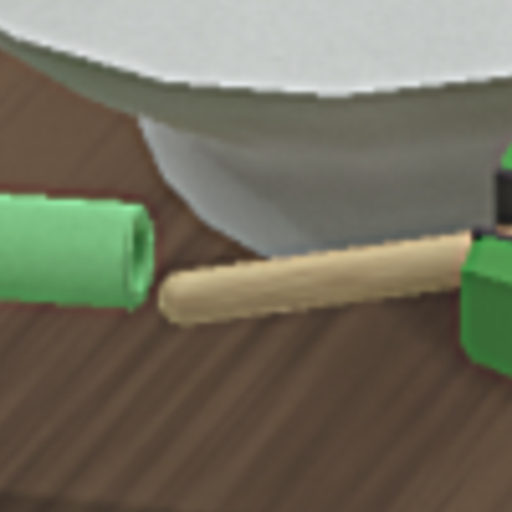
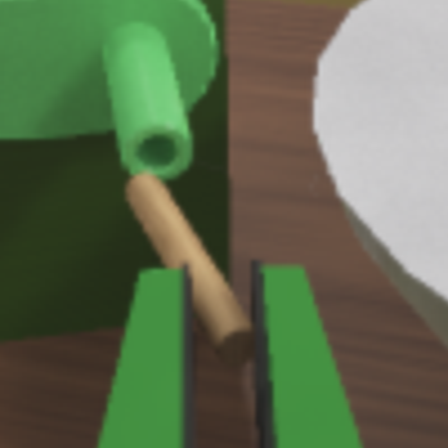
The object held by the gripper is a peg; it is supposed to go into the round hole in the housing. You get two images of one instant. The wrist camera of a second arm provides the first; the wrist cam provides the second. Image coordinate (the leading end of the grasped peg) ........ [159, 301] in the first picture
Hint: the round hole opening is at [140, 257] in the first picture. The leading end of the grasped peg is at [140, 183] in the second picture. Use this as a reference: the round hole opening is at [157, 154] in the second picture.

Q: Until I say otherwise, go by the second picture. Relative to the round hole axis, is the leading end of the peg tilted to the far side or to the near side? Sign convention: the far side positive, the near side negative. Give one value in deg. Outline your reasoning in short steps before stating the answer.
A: Leading end at [140, 183]
30 mm back along its center line: [229, 332]
If it were straight, that would be at [176, 370]
The difference has a component of 21.7 px to the near side
At about 7.84 px/mm, that's 21.7 / 7.84 = 2.8 mm
Its rear end leans asin(2.8 / 30) = 5° that way, so its leading end points to the far side
Final answer: 5

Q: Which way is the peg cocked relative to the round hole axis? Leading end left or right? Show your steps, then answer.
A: Leading end at [140, 183]
30 mm back along its center line: [229, 332]
If it were straight, that would be at [176, 370]
The difference has a component of 60.0 px right
At about 10.92 px/mm, that's 60.0 / 10.92 = 5.5 mm
Its rear end leans asin(5.5 / 30) = 11° that way, so its leading end points left
Final answer: Left

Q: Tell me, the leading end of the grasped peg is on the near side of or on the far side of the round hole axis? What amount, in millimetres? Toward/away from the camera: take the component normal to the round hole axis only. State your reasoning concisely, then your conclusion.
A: The second picture: leading end at [140, 183], round hole at [157, 154]
The first picture: leading end at [159, 301], round hole at [140, 257]
Let g be the gap along the axis, d the offset away from the second picture's camera, and s the offset to the right in the second picture
s ≈ -2.6 mm
In the second picture it looks 2.7 mm out along the axis: 0.57 g + 0.82 d + 0.01 s = 2.7
In the first picture it looks 1.6 mm out along the axis: 0.97 g + 0.22 d + 0.15 s = 1.6
Solving: g = 1.5 mm, d = 2.3 mm
Final answer: Far side, 2.3 mm
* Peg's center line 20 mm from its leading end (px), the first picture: [411, 267]
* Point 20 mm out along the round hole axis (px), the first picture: [394, 275]
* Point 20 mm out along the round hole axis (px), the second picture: [182, 267]
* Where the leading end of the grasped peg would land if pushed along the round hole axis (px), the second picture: [138, 175]
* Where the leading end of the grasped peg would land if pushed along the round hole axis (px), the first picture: [140, 300]
